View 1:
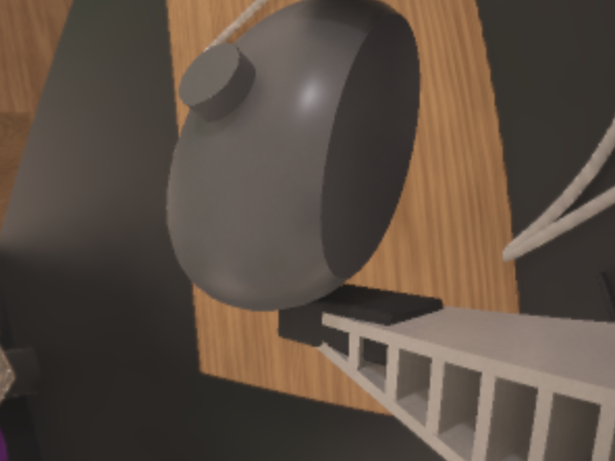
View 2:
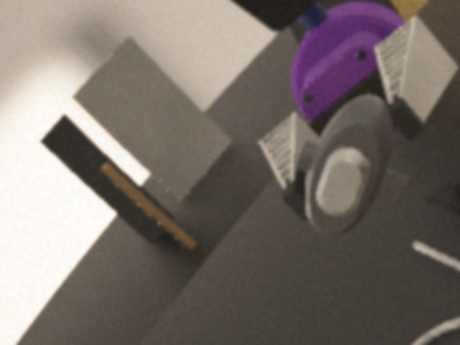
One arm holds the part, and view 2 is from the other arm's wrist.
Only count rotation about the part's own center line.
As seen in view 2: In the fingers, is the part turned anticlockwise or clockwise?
Anticlockwise

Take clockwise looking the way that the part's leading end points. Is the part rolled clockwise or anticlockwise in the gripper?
Clockwise

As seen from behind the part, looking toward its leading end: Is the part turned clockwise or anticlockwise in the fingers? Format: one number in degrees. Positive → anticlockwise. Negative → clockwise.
-30.6
